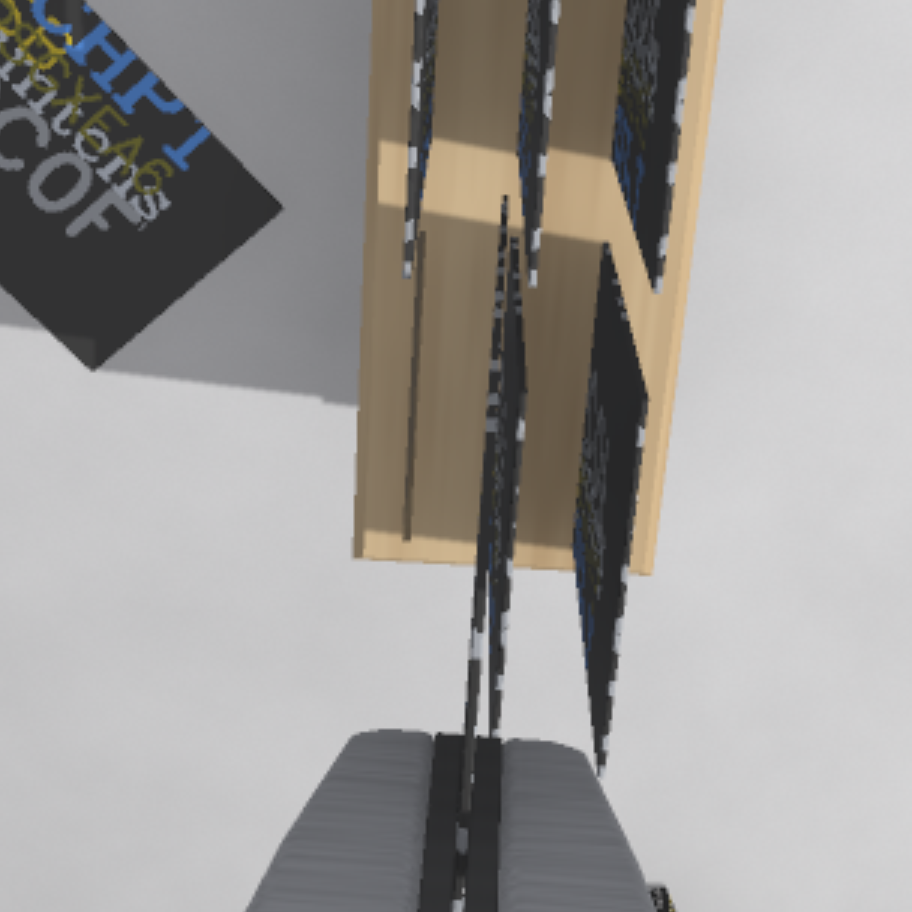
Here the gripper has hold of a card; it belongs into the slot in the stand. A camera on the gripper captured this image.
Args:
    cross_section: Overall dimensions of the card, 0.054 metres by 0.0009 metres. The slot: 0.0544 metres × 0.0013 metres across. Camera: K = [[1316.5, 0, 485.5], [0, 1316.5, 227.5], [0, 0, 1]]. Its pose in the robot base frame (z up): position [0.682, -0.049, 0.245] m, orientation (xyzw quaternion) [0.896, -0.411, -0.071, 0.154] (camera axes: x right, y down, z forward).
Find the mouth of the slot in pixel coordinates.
(414, 393)

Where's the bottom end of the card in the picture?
(492, 376)

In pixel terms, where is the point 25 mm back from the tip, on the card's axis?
(486, 470)

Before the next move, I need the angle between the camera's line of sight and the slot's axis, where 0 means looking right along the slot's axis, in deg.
26.9

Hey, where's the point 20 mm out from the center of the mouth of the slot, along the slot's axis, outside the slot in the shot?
(406, 456)

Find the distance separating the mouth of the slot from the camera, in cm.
20.9 cm

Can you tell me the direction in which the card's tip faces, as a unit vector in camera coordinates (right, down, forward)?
[0.03, -0.35, 0.93]

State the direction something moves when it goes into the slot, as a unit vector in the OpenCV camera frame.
[0.00, -0.33, 0.94]

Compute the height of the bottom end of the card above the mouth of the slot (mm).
20

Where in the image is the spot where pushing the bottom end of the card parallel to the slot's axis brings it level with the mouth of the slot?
(491, 320)

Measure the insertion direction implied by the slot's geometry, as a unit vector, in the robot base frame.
[0.00, 0.00, -1.00]

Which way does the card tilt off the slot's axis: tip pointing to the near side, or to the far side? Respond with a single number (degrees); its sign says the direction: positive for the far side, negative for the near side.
-1.3

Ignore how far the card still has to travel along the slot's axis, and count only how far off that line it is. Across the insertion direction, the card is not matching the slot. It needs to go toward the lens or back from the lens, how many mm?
Back from the lens, 13 mm.

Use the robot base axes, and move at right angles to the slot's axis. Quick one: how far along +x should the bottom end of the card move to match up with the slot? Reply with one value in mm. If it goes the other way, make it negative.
-17

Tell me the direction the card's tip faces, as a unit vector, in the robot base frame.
[0.04, -0.01, -1.00]

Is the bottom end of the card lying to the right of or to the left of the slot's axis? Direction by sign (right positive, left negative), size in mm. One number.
11

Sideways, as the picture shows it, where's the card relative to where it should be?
Too far right
